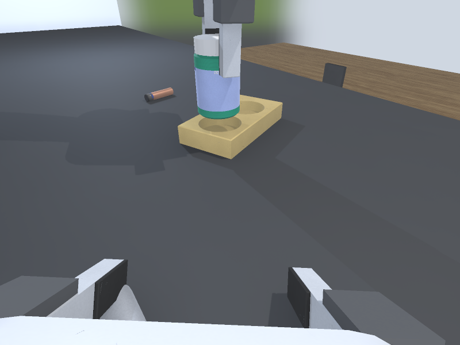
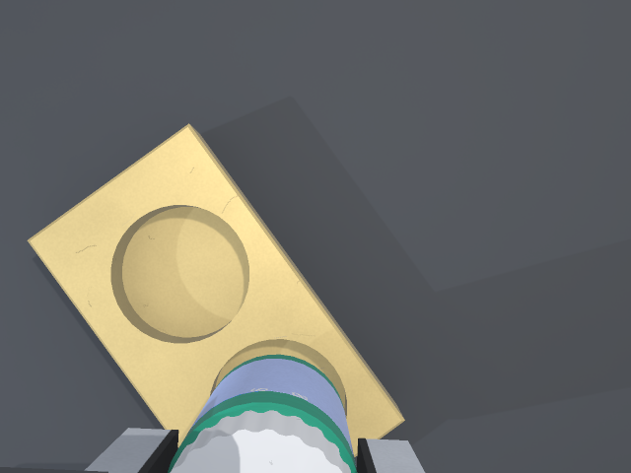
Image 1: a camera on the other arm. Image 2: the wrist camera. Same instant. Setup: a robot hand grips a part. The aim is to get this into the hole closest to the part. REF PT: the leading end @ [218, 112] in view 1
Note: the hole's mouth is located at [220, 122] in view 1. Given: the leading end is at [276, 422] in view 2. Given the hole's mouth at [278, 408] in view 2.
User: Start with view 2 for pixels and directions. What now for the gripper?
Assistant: It's lined up and straight, so slide it straight in.
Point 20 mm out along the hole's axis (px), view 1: [219, 103]
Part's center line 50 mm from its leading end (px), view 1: [217, 57]
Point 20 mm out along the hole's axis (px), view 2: [274, 428]
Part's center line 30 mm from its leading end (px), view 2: [269, 460]
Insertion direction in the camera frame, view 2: [-0.01, 0.00, 1.00]
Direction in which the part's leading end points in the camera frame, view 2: [-0.01, 0.00, 1.00]
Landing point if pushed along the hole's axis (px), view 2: [278, 411]
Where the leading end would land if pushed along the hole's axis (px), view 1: [219, 122]
